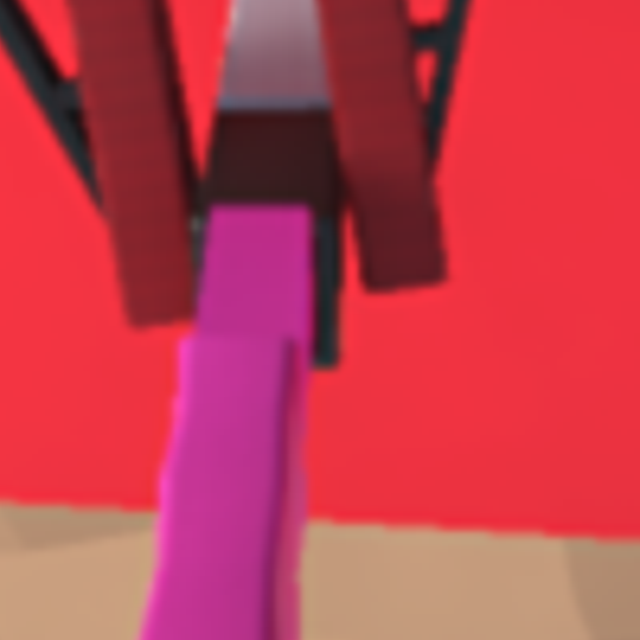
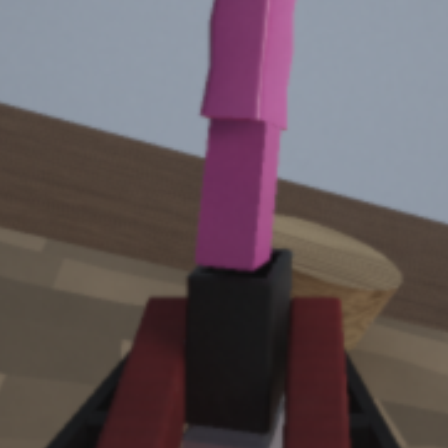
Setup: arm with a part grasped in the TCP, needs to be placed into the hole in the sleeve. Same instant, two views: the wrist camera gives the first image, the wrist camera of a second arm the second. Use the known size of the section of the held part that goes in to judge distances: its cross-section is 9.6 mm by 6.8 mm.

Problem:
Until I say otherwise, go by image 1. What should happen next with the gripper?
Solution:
Swing the part's rear end 11 degrees towards the camera, pivoting on its leading end. Move the part 0.6 mm right and 4.5 mm away from the camera. Then push it straight in.
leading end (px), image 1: (264, 255)
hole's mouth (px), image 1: (267, 299)
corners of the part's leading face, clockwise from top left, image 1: (214, 207), (306, 208), (311, 301), (223, 301)
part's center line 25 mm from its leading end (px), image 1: (236, 541)
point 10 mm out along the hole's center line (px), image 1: (258, 381)
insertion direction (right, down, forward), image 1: [0.03, -0.47, 0.88]
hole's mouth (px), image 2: (243, 261)
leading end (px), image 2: (233, 262)
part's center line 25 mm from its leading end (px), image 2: (253, 54)
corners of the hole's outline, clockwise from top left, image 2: (225, 246), (280, 251), (263, 277), (202, 271)
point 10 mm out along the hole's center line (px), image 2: (246, 181)
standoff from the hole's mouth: 1.3 mm
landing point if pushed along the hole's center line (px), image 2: (233, 273)
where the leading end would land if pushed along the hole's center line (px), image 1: (265, 246)
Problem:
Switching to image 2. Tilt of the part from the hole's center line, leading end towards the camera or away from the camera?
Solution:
towards
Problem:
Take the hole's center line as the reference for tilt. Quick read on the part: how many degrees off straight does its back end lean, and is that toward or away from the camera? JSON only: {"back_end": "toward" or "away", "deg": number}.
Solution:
{"back_end": "away", "deg": 10}
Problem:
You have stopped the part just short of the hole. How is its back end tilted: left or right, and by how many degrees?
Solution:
Right, 3°
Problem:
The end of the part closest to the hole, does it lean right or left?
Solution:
It leans left.
